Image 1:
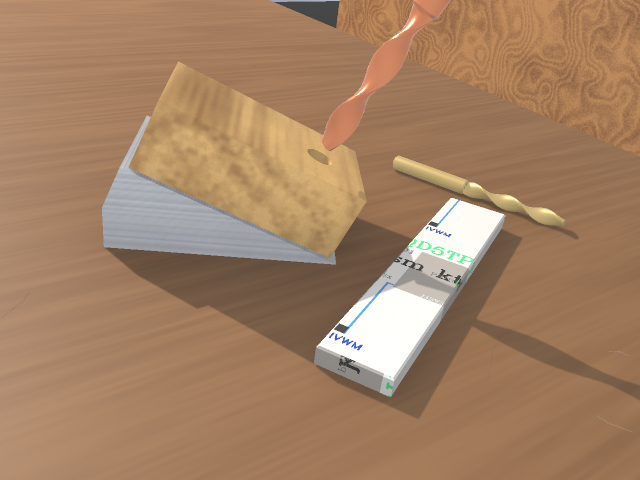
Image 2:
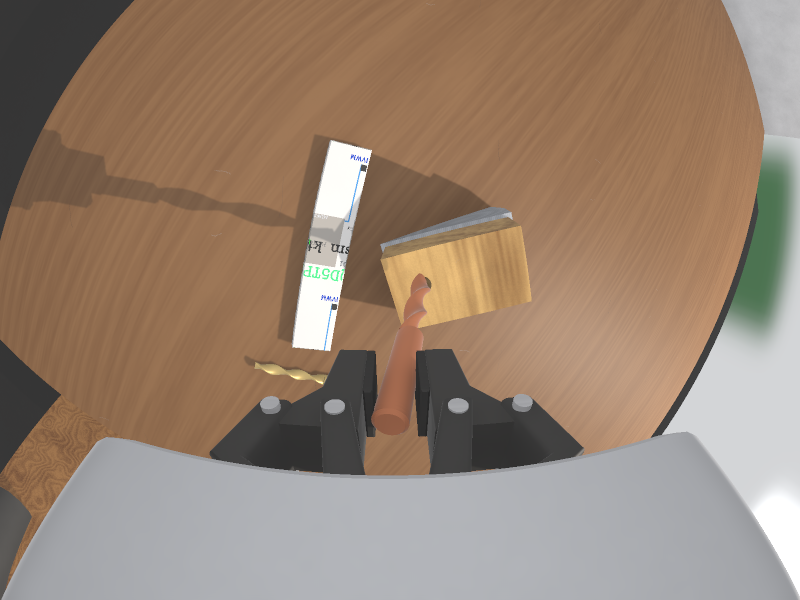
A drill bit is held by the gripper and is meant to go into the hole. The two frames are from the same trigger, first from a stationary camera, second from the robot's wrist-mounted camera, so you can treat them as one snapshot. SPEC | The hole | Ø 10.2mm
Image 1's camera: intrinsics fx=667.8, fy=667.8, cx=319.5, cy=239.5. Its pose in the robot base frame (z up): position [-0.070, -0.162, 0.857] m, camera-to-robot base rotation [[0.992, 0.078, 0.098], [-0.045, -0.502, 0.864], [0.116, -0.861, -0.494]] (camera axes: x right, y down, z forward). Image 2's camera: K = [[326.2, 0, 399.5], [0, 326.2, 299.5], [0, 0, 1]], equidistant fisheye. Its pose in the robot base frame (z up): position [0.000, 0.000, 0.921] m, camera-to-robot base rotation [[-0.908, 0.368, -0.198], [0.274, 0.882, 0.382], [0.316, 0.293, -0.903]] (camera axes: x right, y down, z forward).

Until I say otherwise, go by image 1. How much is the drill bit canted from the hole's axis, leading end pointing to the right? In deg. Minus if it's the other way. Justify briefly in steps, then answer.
Leading end at [327, 144]
50 mm back along its center line: [414, 24]
If it were straight, that would be at [402, 16]
The difference has a component of 13.8 px to the right
At about 3.1 px/mm, that's 13.8 / 3.1 = 4.5 mm
Its rear end leans asin(4.5 / 50) = 5° that way, so its leading end points to the left
Final answer: -5
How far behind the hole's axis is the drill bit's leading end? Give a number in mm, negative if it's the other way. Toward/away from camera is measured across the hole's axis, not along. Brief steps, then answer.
Image 1: leading end at [327, 144], hole at [319, 156]
Image 2: leading end at [422, 281], hole at [422, 285]
Let g be the gap along the axis, d the offset away from image 1's camera, and s the offset to the right in image 1
s ≈ 0.0 mm
In image 1 it looks 5.1 mm out along the axis: 0.95 g + 0.32 d = 5.1
In image 2 it looks -1.6 mm out along the axis: 0.37 g + 0.93 d - 0.01 s = -1.6
Solving: g = 6.9 mm, d = -4.5 mm
Final answer: -4.5
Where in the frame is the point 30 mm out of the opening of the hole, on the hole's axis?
[361, 85]
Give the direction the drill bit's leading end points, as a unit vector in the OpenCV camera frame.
[-0.56, 0.72, 0.41]
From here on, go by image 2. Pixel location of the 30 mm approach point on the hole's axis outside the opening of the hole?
[422, 309]
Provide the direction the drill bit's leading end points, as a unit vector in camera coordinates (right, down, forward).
[0.14, -0.41, 0.90]
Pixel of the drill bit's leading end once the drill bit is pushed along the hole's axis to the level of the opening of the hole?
[422, 277]
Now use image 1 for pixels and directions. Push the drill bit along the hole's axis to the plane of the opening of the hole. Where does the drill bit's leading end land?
[317, 160]
